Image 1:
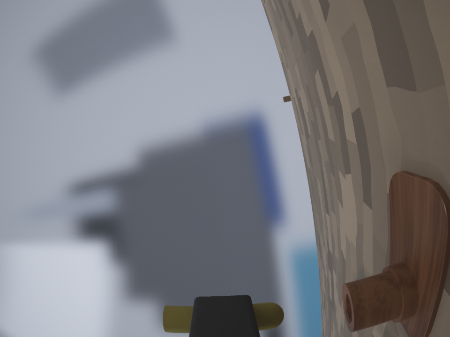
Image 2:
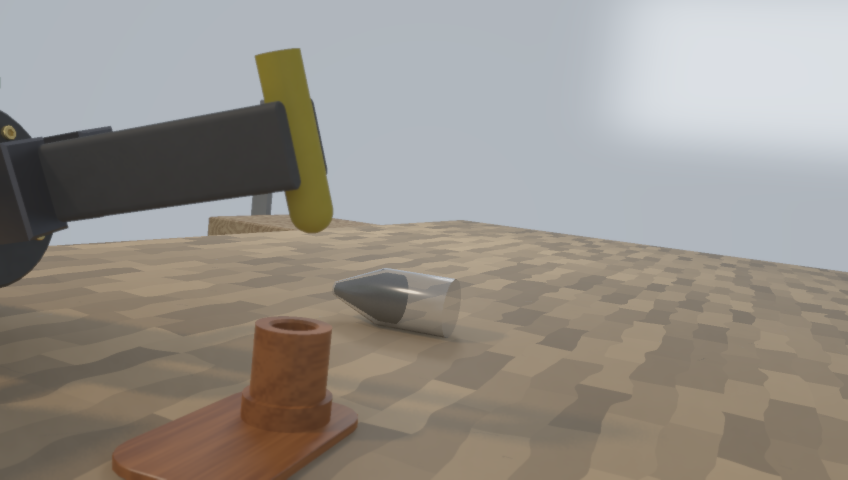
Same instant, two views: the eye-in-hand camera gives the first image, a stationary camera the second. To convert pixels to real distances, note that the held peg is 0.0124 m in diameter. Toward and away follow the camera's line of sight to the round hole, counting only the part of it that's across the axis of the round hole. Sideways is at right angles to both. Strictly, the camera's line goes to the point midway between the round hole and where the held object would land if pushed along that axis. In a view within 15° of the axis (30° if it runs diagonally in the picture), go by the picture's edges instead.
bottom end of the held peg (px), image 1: (283, 314)
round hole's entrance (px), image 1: (347, 307)
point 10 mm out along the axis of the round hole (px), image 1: (324, 313)
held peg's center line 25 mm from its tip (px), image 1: (225, 319)
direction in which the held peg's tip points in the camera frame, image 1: [1.00, -0.03, 0.03]
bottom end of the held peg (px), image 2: (315, 232)
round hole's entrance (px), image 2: (294, 324)
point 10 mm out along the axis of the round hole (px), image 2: (297, 290)
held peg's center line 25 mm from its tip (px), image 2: (297, 145)
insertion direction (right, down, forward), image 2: [-0.11, 0.99, 0.10]
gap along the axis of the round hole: 27 mm
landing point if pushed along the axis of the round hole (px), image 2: (307, 327)
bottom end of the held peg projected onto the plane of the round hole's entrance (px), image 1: (345, 302)
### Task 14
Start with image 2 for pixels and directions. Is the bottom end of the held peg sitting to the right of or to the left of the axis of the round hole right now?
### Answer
right
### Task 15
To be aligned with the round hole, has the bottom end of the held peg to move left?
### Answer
yes
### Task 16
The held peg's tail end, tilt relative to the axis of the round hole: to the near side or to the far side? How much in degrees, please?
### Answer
4.3° to the near side
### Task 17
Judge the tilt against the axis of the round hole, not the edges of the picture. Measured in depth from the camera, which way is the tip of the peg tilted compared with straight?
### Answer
Away from the camera
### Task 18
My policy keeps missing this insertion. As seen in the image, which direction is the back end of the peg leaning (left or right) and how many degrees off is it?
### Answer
Left, 16.9 degrees
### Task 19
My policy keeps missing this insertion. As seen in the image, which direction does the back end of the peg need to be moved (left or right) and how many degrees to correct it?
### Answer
Right, 16.9 degrees
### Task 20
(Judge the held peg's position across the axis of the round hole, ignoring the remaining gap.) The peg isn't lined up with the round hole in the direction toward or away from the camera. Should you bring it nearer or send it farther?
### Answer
Farther
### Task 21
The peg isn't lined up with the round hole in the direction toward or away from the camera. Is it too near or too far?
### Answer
Too near
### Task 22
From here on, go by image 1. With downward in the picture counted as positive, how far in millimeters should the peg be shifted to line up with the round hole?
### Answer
+3 mm
